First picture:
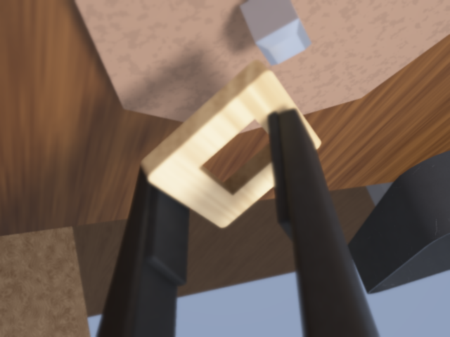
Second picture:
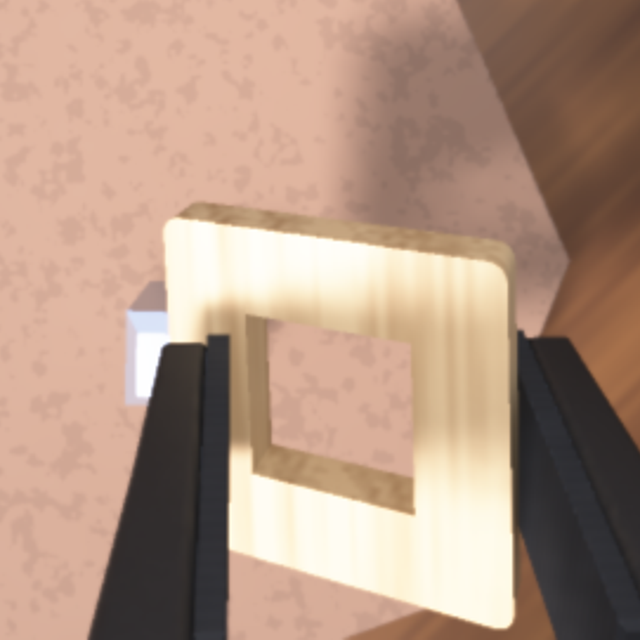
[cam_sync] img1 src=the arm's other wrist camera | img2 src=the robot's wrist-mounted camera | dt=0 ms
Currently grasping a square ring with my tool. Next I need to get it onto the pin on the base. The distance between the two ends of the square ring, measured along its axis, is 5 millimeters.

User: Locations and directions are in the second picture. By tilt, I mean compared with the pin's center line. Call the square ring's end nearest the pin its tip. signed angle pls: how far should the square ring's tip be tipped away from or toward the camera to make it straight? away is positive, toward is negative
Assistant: +15°

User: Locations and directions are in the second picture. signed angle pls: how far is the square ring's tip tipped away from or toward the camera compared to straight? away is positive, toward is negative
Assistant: -15°

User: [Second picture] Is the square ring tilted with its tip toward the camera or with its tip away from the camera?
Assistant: It's tilted 15° with its tip toward the camera.

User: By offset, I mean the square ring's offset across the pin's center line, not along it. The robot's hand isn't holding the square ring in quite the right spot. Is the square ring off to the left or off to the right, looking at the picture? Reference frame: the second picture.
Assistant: It's off to the right.

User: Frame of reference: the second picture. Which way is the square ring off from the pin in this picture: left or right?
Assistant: right

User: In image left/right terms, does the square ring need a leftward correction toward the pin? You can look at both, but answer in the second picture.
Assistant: Yes

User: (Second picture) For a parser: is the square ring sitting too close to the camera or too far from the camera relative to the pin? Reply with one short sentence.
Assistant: It is too close to the camera.

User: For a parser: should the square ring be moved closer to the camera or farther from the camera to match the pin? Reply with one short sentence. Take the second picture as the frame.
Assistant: It should be moved farther from the camera.

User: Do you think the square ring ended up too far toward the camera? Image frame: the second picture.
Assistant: Yes

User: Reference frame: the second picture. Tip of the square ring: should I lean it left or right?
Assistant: Left.

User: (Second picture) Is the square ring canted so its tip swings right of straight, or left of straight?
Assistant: Right
